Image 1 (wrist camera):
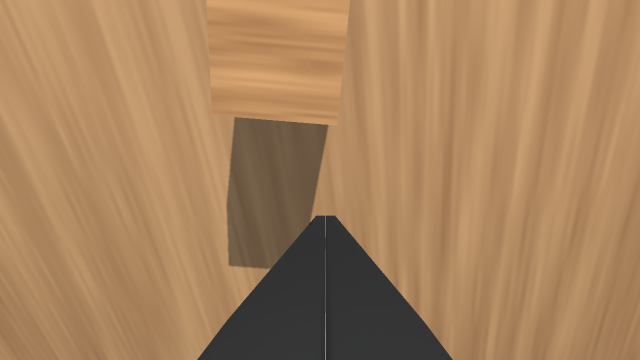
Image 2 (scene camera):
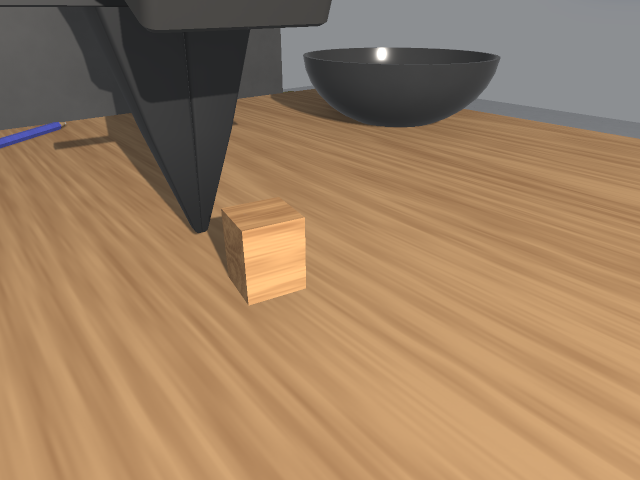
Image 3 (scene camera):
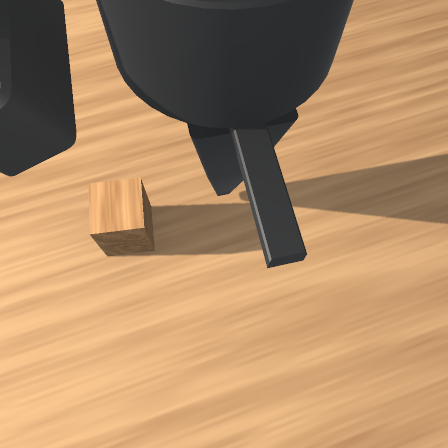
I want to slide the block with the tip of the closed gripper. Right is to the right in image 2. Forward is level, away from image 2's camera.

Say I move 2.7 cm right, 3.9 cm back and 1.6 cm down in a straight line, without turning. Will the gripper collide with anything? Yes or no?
Yes
